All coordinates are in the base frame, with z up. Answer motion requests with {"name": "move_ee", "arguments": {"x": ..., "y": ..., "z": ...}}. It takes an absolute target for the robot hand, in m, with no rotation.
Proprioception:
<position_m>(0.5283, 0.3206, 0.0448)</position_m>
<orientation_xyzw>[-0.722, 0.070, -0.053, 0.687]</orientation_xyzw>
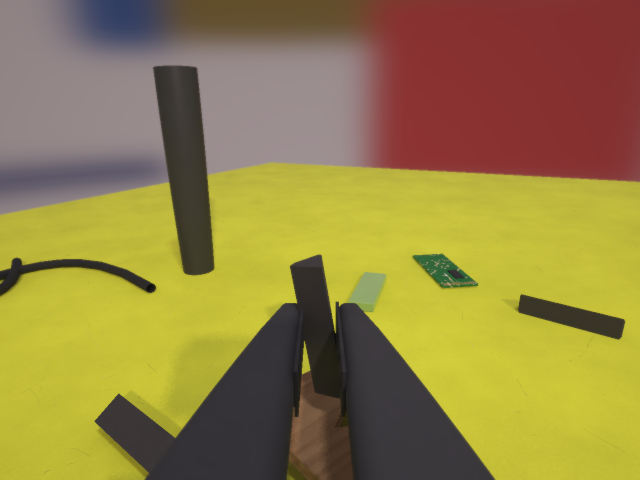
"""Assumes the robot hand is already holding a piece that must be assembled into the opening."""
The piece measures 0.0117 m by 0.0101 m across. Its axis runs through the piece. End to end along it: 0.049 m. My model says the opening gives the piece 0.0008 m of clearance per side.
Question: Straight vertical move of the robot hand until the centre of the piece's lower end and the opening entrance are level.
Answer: {"name": "move_ee", "arguments": {"x": 0.5283, "y": 0.3206, "z": 0.0366}}
